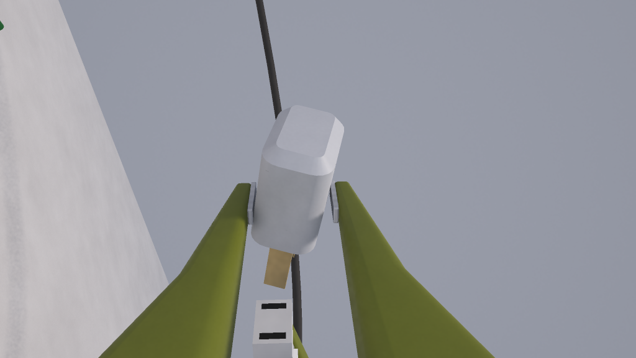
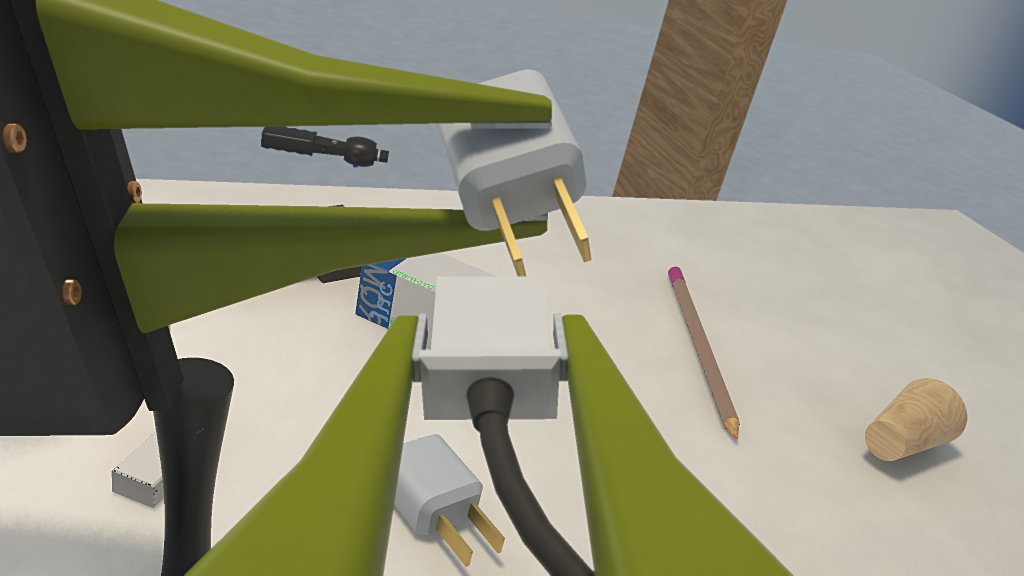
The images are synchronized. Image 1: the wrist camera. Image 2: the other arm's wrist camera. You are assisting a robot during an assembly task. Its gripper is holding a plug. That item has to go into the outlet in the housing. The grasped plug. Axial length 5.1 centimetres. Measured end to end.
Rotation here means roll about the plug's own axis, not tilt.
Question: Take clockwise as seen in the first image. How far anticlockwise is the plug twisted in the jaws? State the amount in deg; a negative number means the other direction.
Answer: -13
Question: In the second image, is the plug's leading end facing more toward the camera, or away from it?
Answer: toward
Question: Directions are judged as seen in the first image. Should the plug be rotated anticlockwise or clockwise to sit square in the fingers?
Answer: anticlockwise
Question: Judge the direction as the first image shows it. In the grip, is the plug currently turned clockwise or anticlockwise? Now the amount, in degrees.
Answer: clockwise, 13 degrees
